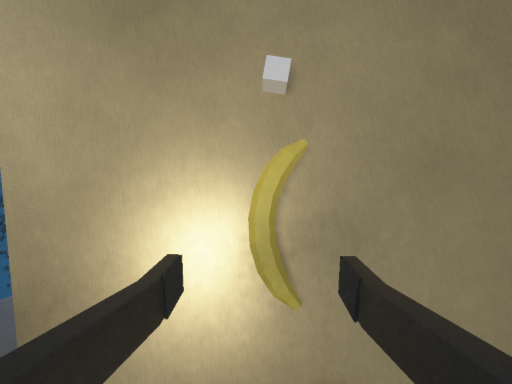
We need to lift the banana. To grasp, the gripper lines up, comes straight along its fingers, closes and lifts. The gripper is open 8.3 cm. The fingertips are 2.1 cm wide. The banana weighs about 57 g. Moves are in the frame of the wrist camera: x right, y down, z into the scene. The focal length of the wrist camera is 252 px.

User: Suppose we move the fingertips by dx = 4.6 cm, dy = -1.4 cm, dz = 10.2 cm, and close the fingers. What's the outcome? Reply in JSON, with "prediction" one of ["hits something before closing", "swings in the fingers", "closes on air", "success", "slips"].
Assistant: {"prediction": "hits something before closing"}

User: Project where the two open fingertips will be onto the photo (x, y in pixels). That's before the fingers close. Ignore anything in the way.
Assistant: [263, 223] and [352, 224]

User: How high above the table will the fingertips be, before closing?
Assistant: 1.5 cm

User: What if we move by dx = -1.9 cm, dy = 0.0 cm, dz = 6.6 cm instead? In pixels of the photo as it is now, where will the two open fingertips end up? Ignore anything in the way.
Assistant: [183, 246] and [287, 247]

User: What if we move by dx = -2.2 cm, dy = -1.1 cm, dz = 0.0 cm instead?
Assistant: [141, 251] and [296, 253]

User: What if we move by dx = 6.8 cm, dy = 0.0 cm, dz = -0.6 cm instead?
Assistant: [312, 276] and [477, 278]

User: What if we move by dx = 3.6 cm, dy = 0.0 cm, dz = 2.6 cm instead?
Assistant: [250, 260] and [381, 261]
